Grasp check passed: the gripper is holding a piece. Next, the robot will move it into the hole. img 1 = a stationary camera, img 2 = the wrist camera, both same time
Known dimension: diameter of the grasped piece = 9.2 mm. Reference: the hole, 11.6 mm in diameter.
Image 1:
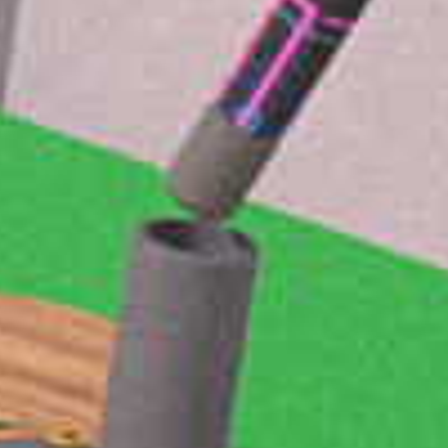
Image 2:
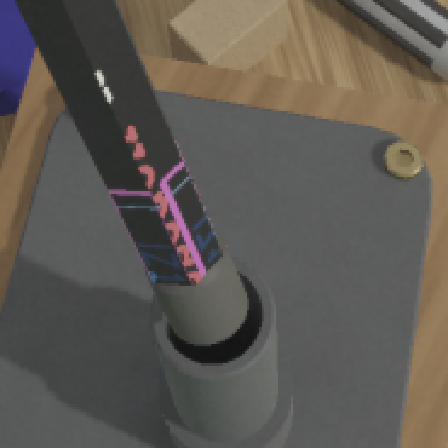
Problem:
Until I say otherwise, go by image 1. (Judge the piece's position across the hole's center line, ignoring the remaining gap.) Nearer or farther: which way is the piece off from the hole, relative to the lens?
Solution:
Farther
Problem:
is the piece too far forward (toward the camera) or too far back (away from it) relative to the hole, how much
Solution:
too far back, 0.7 mm
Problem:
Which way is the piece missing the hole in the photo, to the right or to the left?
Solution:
It's missing it to the left.
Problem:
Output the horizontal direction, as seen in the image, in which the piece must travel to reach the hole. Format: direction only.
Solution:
right
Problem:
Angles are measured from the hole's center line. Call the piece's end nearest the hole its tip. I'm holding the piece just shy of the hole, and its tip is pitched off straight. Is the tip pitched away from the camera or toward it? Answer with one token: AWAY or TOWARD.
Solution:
AWAY
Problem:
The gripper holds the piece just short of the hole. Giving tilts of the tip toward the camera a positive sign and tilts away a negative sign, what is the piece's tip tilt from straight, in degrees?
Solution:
-2°
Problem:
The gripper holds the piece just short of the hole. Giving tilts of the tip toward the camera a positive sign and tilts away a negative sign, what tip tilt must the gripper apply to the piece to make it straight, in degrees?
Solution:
+2°
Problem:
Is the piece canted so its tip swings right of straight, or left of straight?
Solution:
Left
